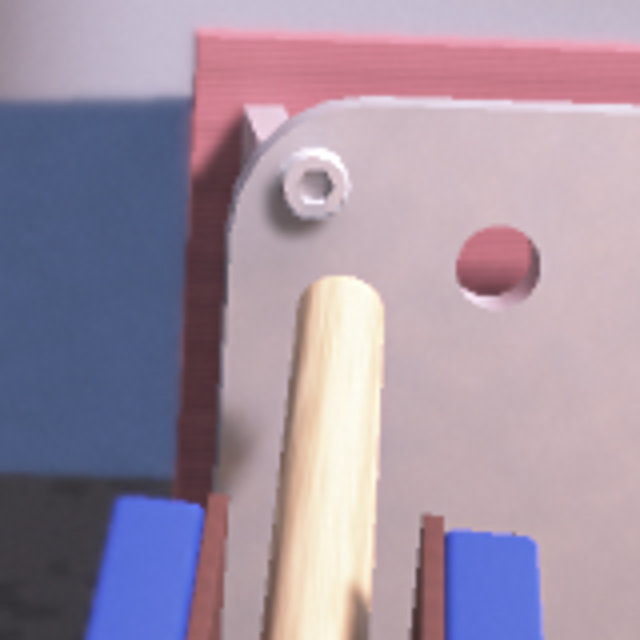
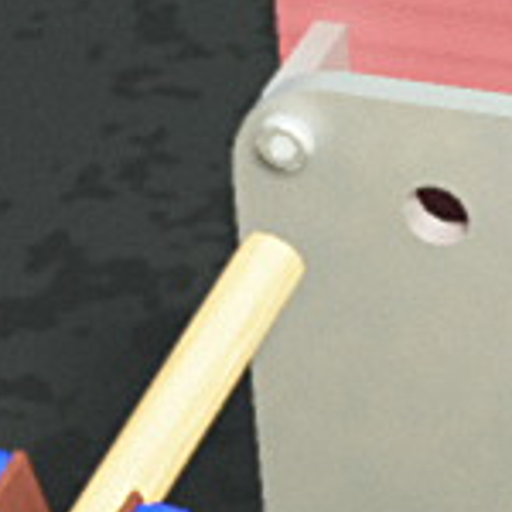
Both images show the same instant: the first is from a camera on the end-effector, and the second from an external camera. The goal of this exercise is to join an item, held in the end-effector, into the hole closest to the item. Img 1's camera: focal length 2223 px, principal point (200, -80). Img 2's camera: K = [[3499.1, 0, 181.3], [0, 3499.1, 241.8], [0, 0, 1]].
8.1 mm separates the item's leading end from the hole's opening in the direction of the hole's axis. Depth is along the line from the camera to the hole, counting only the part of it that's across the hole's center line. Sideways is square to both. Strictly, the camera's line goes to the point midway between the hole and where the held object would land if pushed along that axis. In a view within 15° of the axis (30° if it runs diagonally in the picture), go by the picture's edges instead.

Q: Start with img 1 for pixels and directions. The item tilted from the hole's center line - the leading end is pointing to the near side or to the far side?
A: Near side
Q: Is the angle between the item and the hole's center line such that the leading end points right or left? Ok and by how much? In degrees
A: Right, 16°
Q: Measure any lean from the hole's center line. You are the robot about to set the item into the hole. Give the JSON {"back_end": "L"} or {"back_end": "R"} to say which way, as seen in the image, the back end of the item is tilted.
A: {"back_end": "L"}
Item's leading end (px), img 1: (340, 313)
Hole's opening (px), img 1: (498, 267)
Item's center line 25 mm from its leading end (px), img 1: (321, 561)
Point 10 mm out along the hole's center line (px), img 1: (528, 309)
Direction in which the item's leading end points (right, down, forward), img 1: [0.10, -0.39, 0.92]
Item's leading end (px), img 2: (273, 257)
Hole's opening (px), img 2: (436, 215)
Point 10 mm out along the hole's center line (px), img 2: (397, 278)
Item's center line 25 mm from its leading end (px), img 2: (133, 478)
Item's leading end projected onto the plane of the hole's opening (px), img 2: (306, 206)
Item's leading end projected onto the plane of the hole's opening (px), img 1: (325, 280)
